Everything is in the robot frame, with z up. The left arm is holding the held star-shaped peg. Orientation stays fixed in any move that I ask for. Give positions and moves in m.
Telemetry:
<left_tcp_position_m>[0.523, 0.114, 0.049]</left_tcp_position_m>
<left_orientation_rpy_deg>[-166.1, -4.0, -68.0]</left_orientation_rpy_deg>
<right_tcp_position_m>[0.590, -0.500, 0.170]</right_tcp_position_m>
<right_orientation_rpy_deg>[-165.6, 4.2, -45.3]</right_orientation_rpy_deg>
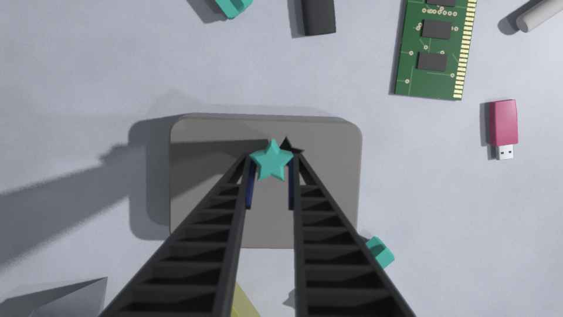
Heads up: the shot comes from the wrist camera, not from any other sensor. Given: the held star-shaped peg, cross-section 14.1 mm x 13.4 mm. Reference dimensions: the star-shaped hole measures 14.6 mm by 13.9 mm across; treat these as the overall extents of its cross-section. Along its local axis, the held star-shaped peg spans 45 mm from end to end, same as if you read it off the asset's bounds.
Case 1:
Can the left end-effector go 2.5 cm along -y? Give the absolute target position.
[0.523, 0.089, 0.049]
